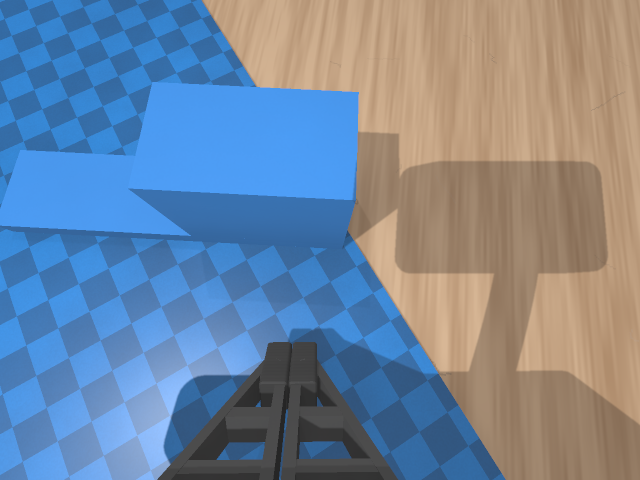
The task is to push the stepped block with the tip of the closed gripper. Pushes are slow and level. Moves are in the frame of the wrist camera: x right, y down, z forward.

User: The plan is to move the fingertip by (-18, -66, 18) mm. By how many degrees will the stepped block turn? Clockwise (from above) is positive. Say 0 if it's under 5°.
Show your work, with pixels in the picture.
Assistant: The push goes from (292, 354) to (256, 192).
In the picture, it goes mostly up.
The center of mass is at (233, 183). Projected to the push's height, it's at (239, 194).
The push's line passes right of the center of mass.
Pushing up, right of the center of mass, turns it counterclockwise.
Answer: -8

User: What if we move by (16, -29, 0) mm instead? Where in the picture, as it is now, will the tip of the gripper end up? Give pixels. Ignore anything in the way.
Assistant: (333, 280)
